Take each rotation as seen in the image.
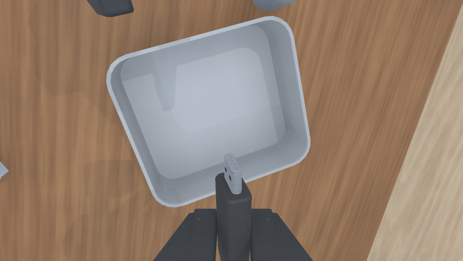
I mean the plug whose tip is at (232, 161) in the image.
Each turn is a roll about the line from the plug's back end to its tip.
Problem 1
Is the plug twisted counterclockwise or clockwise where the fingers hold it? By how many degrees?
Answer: Counterclockwise, 18 deg
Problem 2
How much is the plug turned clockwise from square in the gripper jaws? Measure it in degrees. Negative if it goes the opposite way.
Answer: -18
